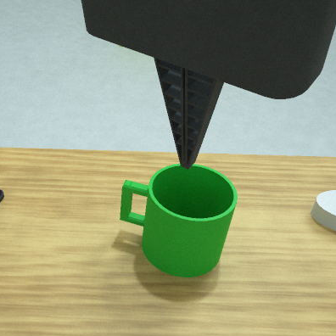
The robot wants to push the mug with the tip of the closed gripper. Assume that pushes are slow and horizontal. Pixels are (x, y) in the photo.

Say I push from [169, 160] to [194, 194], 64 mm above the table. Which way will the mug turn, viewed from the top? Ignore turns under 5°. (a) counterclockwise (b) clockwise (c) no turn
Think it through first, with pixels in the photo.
In the photo, it goes mostly down.
The center of mass is at [179, 223]. Projected to the push's height, it's at [183, 203].
The push's line passes right of the center of mass.
Pushing down, right of the center of mass, turns it clockwise.
Answer: b
